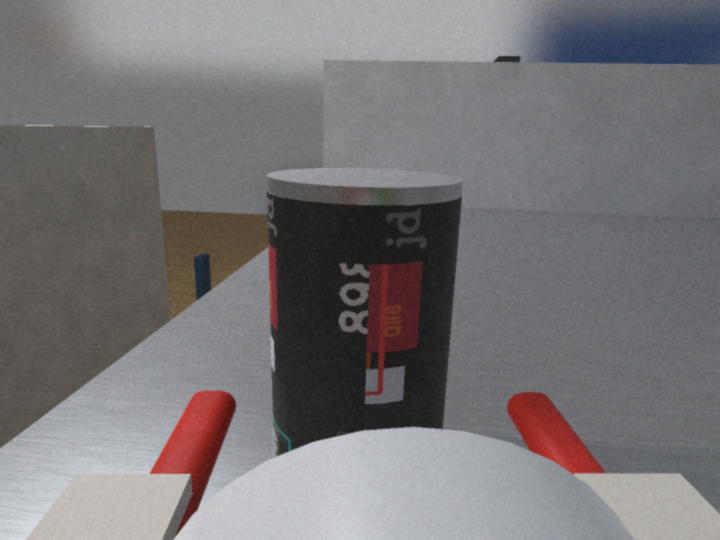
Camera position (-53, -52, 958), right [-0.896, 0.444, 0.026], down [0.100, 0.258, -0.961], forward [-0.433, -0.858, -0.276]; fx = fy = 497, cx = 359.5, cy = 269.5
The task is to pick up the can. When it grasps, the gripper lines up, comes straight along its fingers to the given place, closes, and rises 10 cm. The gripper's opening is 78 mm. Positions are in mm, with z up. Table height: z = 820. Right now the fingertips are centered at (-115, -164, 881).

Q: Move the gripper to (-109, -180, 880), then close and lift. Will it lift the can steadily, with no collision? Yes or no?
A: No
